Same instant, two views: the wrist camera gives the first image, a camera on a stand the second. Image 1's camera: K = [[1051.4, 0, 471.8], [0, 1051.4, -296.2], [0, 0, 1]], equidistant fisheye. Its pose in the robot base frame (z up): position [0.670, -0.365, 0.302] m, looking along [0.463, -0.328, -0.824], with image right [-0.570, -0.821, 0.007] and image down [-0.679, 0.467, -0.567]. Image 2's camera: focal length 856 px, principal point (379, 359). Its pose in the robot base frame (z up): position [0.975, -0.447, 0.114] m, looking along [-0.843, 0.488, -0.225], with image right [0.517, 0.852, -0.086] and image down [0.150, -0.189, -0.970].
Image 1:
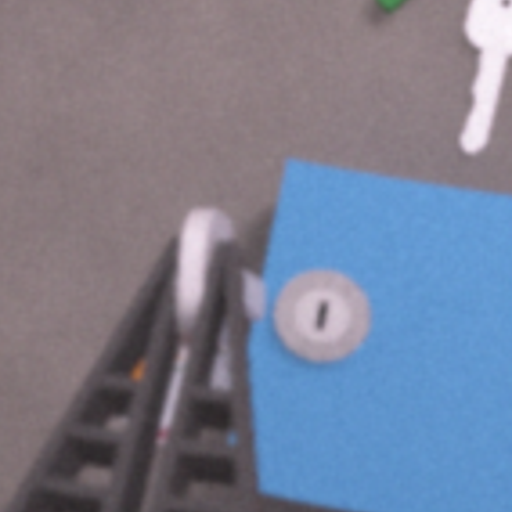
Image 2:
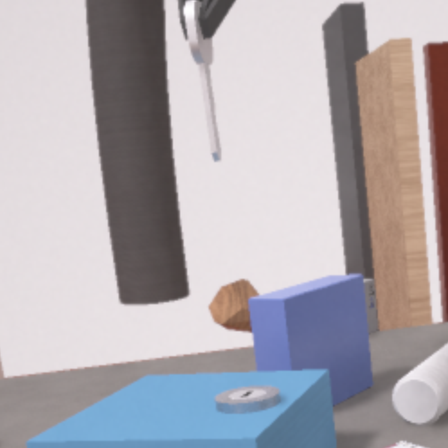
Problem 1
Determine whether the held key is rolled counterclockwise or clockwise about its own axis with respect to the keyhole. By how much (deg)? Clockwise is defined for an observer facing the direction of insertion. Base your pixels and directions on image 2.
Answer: Unclear from this view: somewhere between 11° clockwise and 18° counterclockwise. I'd look again from closer, or from another side.
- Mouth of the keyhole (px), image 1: (322, 315)
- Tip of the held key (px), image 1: (259, 302)
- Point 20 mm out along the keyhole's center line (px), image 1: (310, 313)
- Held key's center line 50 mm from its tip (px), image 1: (191, 274)
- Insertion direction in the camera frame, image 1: [-0.01, 0.57, 0.82]
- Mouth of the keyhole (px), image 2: (247, 394)
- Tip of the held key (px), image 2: (217, 161)
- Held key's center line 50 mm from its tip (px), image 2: (195, 2)
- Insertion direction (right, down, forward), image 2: [0.09, 0.97, 0.23]
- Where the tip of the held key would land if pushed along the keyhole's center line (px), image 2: (247, 394)
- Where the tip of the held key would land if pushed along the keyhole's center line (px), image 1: (321, 315)
